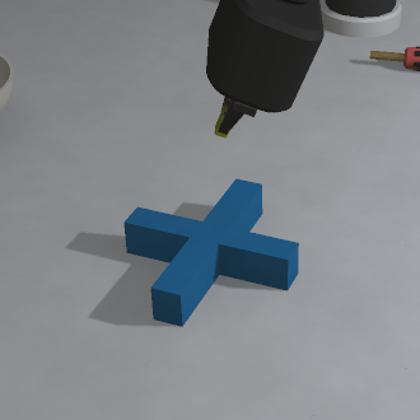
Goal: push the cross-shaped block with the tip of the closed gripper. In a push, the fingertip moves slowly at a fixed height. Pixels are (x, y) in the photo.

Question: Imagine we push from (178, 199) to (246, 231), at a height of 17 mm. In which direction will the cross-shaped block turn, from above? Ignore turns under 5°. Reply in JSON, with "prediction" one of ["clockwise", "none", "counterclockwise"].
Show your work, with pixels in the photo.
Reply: In the photo, it goes mostly right.
The center of mass is at (211, 248). Projected to the push's height, it's at (210, 244).
The push's line passes above the center of mass.
Pushing right, above the center of mass, turns it clockwise.
Answer: {"prediction": "clockwise"}
